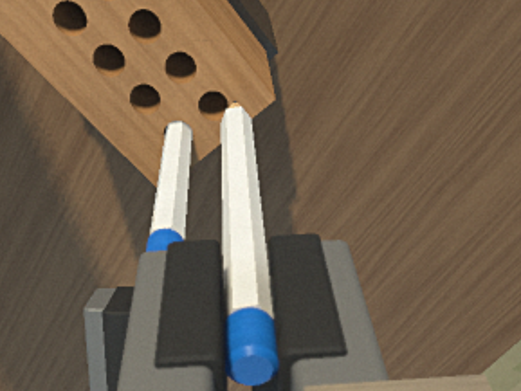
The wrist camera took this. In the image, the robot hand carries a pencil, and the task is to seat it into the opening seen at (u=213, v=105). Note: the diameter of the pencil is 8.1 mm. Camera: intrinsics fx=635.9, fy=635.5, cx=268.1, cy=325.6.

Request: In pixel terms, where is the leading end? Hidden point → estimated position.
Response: (234, 102)
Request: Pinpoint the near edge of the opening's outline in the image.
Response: (212, 90)
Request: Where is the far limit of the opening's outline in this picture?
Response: (213, 120)
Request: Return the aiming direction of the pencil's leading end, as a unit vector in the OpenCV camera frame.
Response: [-0.06, -0.63, 0.77]
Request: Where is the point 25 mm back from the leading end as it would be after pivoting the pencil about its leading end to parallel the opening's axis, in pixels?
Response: (237, 138)
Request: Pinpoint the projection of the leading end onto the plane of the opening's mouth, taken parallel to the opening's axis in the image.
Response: (234, 98)
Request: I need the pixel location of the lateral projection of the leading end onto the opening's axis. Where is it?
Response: (213, 109)
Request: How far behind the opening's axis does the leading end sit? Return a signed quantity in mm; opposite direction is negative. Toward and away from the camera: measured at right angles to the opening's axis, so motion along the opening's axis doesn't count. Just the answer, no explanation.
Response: -2.2
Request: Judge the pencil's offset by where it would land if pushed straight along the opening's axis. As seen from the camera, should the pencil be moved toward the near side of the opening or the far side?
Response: far
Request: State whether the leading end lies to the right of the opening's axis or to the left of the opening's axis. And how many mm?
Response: 6.1 mm right
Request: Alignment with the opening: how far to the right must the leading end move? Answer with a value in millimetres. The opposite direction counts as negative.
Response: -6.1
